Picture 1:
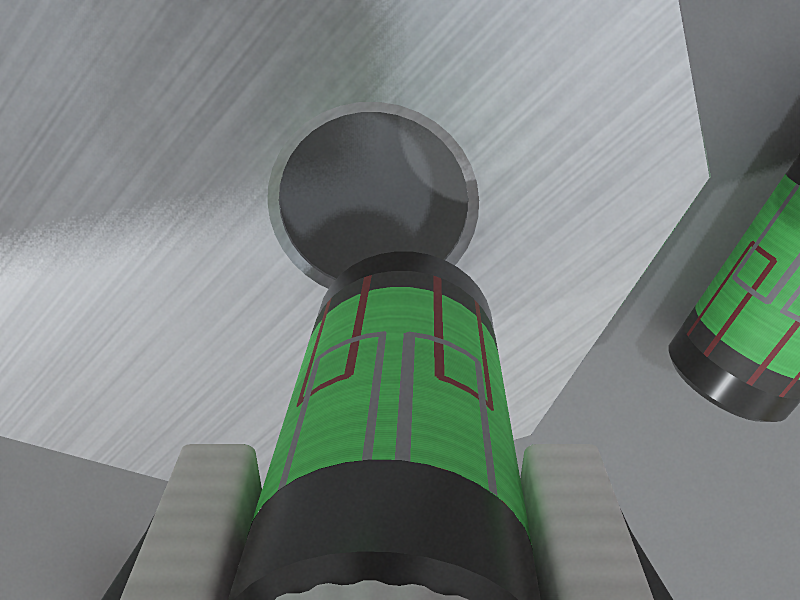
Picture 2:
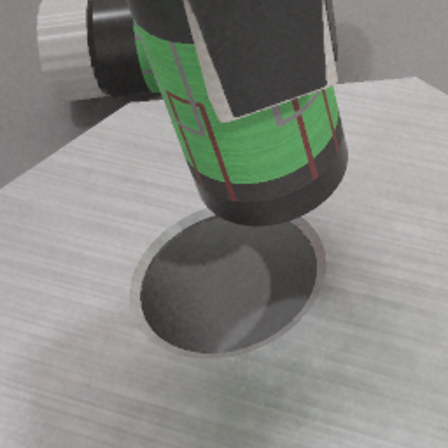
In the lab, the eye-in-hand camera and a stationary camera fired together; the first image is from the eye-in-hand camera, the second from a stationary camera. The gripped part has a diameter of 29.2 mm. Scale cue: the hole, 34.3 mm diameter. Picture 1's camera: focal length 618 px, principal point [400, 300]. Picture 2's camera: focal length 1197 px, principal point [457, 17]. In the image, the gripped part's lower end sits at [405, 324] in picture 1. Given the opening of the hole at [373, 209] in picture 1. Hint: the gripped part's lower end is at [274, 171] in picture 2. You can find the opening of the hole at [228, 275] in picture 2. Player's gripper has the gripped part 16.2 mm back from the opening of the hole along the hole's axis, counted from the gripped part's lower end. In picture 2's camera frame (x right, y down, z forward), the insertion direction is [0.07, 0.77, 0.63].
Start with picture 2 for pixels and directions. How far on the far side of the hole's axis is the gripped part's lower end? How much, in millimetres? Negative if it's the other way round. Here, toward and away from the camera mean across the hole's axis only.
7.3

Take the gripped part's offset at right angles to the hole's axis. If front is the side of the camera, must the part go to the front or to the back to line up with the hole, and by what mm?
To the front, 7.3 mm.

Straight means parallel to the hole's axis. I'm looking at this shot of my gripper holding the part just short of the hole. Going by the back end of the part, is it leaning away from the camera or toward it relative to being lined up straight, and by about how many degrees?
Toward the camera, 2°

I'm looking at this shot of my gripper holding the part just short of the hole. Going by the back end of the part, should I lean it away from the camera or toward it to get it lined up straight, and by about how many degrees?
Away from the camera, 2°

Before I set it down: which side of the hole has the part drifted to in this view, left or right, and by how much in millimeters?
Right, 13.5 millimeters

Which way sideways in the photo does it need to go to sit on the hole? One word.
left

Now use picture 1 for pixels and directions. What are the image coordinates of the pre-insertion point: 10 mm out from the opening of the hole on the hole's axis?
[370, 233]

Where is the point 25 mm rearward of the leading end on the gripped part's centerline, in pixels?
[398, 421]

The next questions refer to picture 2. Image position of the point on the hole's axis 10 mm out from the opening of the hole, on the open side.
[217, 241]

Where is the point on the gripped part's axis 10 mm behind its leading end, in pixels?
[263, 136]

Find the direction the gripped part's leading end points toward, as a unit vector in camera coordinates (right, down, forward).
[0.10, 0.74, 0.67]

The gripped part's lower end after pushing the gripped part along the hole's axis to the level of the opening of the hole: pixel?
[288, 227]

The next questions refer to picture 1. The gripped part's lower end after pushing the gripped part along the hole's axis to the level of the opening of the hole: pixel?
[405, 278]

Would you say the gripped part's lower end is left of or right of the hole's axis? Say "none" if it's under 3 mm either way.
Right
